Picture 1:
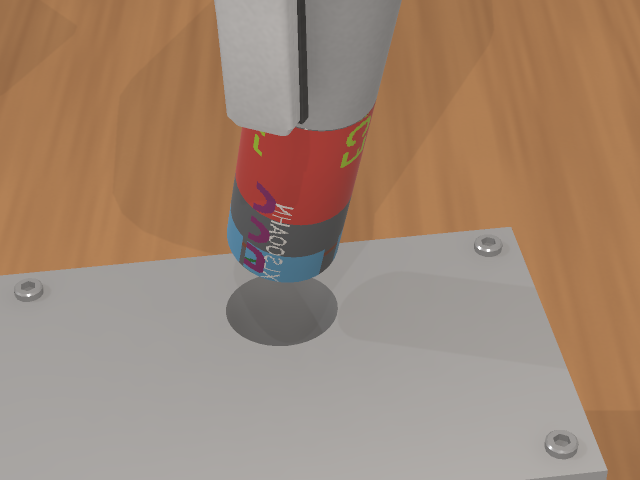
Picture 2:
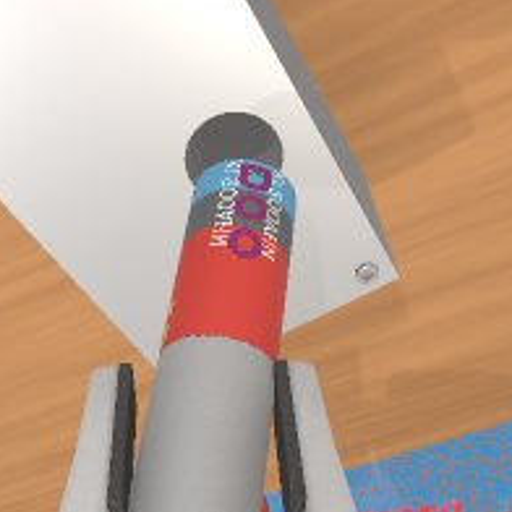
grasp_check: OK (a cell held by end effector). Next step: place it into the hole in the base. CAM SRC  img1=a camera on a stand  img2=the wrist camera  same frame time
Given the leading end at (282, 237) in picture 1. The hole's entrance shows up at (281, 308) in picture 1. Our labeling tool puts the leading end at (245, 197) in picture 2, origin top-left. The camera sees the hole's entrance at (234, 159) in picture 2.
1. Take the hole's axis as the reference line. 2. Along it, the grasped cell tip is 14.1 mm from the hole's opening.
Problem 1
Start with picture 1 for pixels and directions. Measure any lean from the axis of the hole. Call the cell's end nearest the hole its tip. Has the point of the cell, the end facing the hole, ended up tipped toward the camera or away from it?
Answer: Away from it
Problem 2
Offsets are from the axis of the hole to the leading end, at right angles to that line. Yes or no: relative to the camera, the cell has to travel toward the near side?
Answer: Yes
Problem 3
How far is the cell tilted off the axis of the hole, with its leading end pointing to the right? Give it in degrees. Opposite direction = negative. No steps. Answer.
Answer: -8
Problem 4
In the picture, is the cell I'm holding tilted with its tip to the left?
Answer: Yes
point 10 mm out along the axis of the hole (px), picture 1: (279, 262)
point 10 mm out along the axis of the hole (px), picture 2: (236, 186)
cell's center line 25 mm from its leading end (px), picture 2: (226, 309)
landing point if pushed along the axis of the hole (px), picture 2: (240, 159)
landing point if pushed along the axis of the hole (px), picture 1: (285, 303)
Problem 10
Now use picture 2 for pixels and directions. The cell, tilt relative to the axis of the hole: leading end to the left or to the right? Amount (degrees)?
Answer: 11 degrees right
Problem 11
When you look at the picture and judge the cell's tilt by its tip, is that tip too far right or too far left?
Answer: The tip is too far right.
